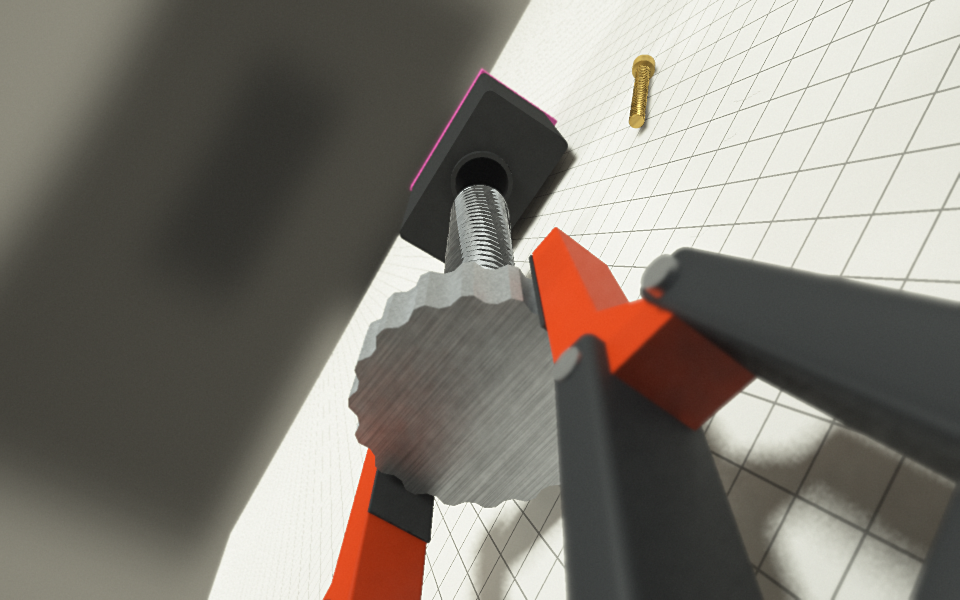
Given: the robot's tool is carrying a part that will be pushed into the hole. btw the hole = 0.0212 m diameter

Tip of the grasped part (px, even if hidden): (479, 211)
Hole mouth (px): (481, 183)
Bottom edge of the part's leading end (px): (479, 236)
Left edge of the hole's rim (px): (455, 184)
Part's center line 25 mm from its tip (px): (479, 238)
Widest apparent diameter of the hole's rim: 53 px
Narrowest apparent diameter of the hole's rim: 52 px
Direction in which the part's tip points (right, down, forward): [0.00, -0.46, 0.89]
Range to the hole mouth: 24.6 cm

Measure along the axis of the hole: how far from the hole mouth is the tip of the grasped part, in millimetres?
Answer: Hard to tell from nearly end-on: probably 20 to 45 mm. A look from the side would help.
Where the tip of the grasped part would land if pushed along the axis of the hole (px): (477, 185)
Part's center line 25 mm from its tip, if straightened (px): (481, 235)

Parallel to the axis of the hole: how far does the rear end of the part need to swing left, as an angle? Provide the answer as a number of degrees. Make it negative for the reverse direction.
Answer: -1.4

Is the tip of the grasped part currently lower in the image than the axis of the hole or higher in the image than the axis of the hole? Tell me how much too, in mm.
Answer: 0.8 mm lower

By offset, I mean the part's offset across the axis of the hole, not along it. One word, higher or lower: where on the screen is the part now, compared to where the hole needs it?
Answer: lower

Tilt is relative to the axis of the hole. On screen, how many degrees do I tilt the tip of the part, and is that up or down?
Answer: 2.0°, down
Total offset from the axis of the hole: 1.8 mm
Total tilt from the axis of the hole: 2.4 deg
